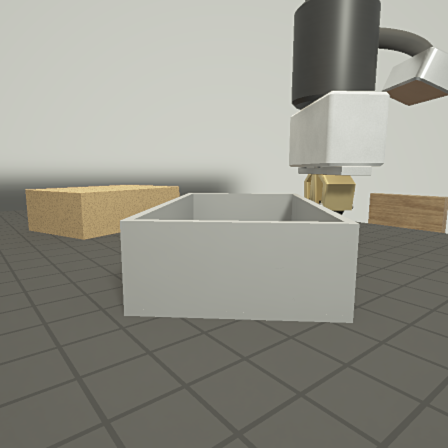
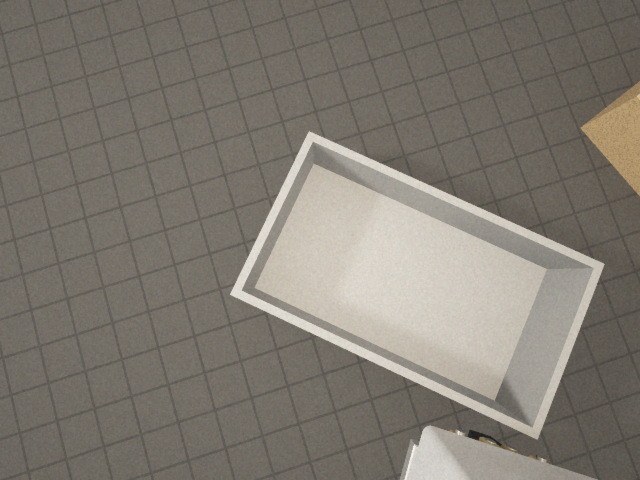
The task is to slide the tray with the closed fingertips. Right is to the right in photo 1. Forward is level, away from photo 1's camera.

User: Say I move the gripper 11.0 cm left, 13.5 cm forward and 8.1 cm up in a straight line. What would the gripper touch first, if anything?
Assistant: The tray
